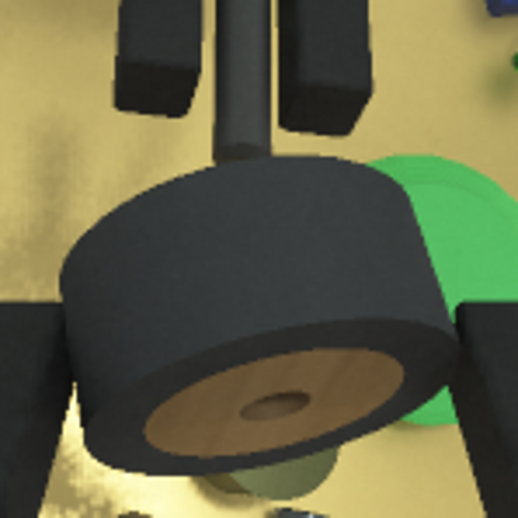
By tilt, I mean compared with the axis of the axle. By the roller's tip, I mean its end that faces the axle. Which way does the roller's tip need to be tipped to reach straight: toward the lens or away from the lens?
Toward the lens, by 2°.
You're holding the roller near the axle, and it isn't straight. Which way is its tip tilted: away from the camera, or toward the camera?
away
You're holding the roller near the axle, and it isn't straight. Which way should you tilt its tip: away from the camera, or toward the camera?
toward
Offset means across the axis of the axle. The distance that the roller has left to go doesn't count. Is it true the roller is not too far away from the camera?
Yes
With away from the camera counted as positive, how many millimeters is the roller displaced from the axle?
-7.3 mm
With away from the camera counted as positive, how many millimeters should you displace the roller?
7.3 mm
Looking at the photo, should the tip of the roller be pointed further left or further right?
It should be pointed further right.
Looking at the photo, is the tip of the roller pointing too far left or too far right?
It's pointing too far left.
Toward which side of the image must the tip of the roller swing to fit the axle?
Right
